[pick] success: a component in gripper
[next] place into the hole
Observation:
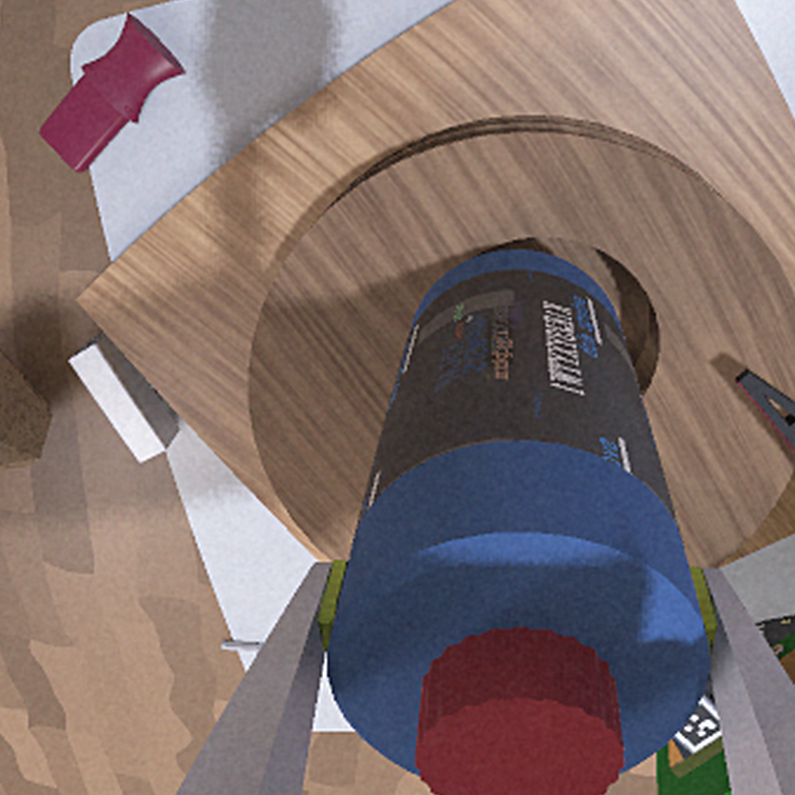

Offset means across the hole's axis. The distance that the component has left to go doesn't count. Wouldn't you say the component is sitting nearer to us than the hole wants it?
Yes
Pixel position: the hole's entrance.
[542, 349]
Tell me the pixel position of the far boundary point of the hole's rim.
[545, 449]
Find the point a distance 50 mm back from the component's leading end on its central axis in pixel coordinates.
[516, 447]
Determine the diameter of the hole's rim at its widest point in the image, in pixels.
235 px
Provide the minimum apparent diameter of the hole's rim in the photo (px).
211 px
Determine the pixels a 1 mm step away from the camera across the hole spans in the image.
3.4
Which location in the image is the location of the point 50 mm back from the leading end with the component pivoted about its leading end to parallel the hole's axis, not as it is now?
[516, 447]
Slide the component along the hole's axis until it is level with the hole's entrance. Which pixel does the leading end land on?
[515, 338]
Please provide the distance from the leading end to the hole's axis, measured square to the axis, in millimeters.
8 mm
